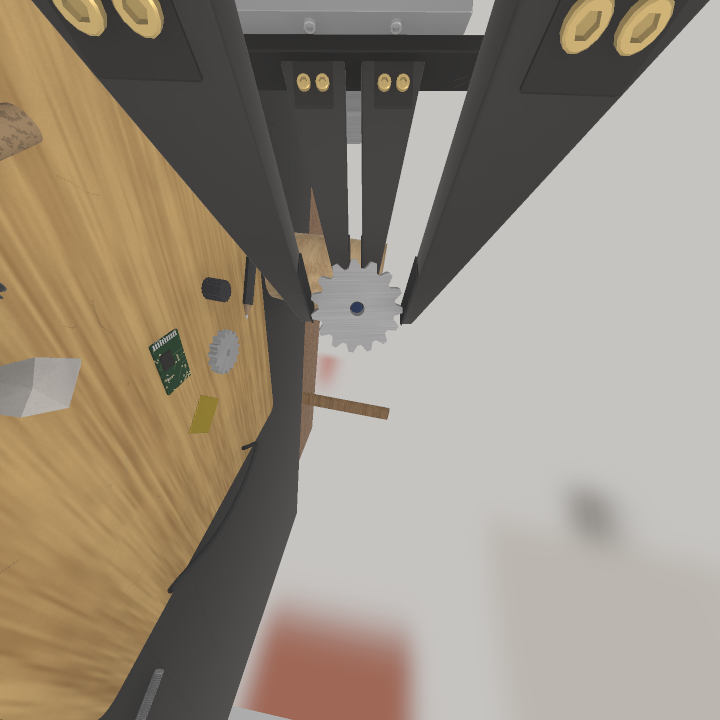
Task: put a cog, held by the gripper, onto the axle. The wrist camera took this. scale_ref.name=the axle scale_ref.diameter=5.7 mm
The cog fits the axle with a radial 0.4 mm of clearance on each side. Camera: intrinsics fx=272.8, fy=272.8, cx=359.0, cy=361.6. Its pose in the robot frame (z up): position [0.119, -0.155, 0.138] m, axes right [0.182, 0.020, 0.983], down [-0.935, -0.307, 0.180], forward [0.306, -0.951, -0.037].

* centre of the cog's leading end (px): [356, 305]
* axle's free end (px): [356, 309]
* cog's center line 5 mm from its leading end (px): [357, 307]
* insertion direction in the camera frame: [-0.02, -0.30, 0.95]
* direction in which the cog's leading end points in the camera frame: [-0.05, -0.37, 0.93]
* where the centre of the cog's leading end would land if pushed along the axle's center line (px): [356, 305]

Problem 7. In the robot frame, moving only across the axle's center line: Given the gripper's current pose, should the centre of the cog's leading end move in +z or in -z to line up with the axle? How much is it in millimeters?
0 mm

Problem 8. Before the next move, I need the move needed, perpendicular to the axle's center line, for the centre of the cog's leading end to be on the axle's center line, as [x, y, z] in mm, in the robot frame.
[-1.3, -0.9, 0.4]

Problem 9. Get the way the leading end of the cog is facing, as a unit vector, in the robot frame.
[0.62, -0.77, -0.15]

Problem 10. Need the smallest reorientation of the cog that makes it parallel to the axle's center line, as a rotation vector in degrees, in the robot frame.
[-2, -1, -4]

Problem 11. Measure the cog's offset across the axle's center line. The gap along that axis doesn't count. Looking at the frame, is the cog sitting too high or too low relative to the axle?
Too high

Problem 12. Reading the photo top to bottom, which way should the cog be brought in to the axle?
Toward the bottom

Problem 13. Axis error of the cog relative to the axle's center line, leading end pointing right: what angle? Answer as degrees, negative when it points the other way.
-2

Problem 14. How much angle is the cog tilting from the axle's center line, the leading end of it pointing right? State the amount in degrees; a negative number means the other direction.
-2
